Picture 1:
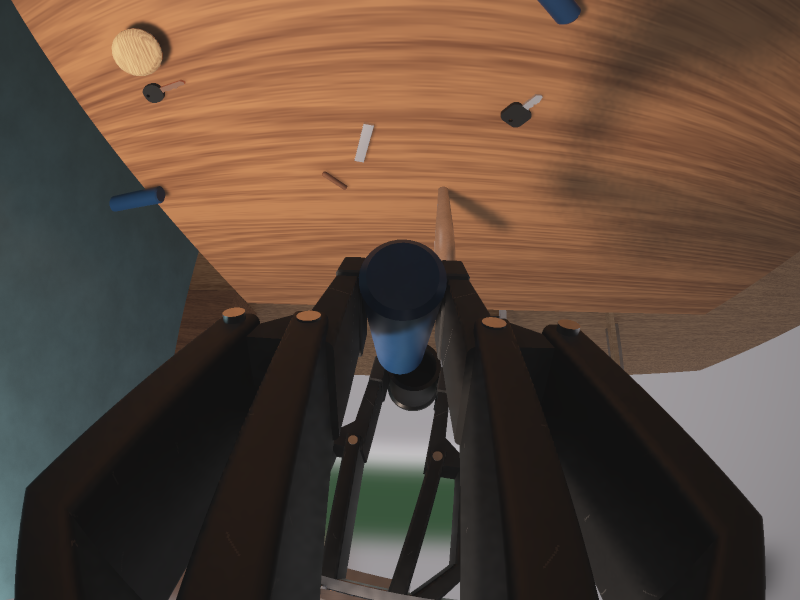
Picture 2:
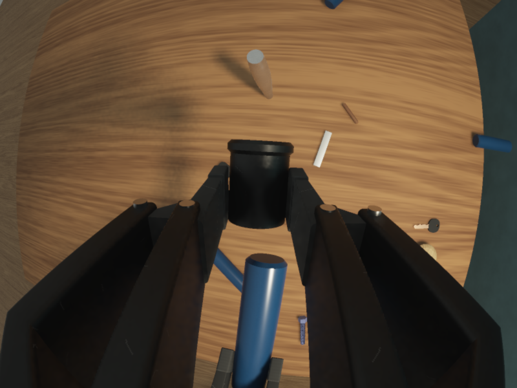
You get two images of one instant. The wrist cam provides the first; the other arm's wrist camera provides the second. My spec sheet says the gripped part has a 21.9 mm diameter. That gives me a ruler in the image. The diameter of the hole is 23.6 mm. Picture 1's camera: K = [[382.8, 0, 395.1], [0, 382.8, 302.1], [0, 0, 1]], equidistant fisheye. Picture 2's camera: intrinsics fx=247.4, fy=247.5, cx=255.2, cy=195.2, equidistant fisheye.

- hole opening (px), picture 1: [414, 365]
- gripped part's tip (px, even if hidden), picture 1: [400, 352]
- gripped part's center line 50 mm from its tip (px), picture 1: [401, 322]
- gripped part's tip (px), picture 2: [267, 258]
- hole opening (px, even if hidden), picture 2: [256, 219]
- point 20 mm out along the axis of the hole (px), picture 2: [254, 255]
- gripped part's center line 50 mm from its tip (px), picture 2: [255, 338]
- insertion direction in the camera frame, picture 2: [0.05, -0.98, -0.21]
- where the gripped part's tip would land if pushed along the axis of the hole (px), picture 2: [269, 221]
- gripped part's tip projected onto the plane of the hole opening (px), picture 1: [400, 366]

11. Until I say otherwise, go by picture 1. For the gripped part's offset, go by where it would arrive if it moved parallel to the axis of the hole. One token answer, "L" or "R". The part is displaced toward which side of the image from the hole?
L

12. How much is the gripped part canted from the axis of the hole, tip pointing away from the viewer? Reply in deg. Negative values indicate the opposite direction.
11.1

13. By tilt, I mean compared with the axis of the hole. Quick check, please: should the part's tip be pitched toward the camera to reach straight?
Yes

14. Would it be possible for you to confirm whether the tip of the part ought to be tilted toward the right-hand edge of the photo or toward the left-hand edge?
It ought to be tilted toward the right-hand edge.
